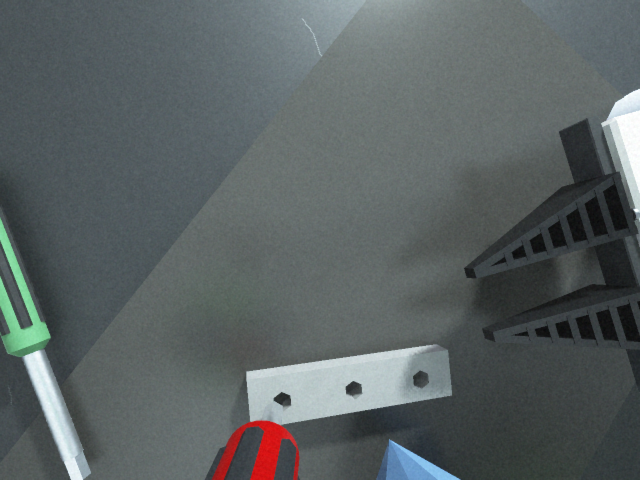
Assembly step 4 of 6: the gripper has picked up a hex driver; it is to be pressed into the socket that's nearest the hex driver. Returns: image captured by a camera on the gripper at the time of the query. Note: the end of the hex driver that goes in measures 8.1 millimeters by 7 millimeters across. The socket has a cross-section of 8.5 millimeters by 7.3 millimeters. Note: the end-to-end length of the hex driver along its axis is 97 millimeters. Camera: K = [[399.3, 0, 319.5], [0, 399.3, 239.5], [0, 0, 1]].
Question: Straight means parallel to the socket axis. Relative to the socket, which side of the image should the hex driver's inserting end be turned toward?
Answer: Left
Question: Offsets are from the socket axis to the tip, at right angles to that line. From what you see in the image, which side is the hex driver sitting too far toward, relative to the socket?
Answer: The left
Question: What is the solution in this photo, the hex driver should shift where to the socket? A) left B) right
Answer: B
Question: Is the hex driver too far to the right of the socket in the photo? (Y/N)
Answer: N
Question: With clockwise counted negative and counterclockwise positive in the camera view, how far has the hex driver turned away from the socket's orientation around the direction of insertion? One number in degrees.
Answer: -5°
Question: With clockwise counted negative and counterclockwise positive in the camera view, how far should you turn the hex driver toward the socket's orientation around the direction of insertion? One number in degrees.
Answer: +5°
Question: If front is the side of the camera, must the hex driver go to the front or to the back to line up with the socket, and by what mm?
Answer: To the front, 1 mm.
